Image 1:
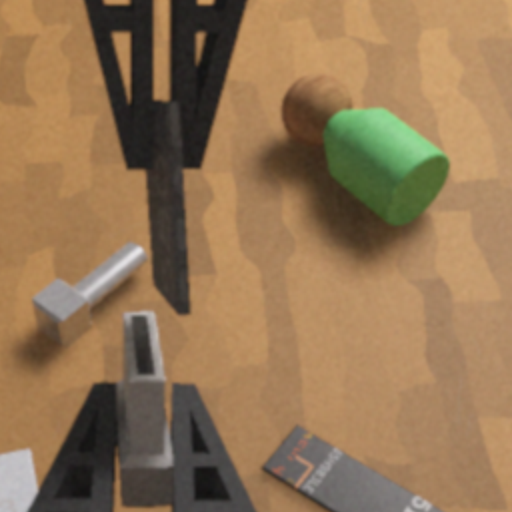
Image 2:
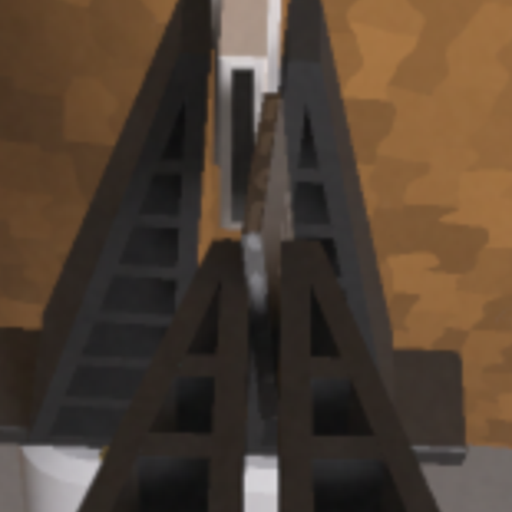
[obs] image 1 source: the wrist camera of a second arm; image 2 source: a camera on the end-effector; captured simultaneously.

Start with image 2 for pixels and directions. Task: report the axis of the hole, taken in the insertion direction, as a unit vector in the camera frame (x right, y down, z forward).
[-0.02, -0.67, 0.74]

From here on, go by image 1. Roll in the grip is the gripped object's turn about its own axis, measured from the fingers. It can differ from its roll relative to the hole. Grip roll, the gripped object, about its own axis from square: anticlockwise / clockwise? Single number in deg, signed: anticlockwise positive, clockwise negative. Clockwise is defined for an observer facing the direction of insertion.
6

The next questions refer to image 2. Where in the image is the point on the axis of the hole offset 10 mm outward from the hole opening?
(240, 200)

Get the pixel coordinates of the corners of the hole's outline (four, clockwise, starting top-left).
(230, 67), (255, 68), (252, 223), (230, 222)

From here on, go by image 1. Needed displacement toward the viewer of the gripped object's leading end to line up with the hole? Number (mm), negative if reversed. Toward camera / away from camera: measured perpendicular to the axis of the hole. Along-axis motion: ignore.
1.5

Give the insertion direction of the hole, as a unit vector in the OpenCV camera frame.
[-0.01, 0.89, 0.46]

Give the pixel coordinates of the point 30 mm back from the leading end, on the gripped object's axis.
(159, 113)

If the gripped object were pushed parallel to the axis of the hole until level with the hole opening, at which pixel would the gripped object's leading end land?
(170, 339)

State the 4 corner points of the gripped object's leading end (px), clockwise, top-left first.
(152, 286), (164, 285), (191, 315), (178, 316)

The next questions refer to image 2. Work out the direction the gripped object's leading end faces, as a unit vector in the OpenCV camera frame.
[0.03, -0.54, 0.84]

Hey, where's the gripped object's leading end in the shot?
(280, 179)

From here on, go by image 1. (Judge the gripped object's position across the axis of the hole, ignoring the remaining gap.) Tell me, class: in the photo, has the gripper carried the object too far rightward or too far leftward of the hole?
It has carried it too far rightward.

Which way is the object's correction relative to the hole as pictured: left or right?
Left

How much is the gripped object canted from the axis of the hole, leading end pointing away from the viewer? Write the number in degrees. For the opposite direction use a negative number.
-9

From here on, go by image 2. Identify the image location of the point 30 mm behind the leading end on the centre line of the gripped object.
(262, 319)

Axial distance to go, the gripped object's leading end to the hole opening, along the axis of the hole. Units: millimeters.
7.3 mm

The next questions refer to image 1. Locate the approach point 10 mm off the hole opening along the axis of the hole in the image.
(142, 287)

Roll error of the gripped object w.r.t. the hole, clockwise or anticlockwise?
anticlockwise

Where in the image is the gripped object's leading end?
(170, 299)

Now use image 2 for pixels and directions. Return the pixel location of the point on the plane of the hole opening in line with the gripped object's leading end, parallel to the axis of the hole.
(280, 142)

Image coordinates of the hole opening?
(242, 148)

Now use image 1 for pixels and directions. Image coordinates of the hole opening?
(142, 342)

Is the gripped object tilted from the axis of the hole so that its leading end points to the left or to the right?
right

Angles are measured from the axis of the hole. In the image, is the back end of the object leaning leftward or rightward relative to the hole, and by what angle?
Leftward, 4°

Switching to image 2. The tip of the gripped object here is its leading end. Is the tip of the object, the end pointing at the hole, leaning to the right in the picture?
Yes
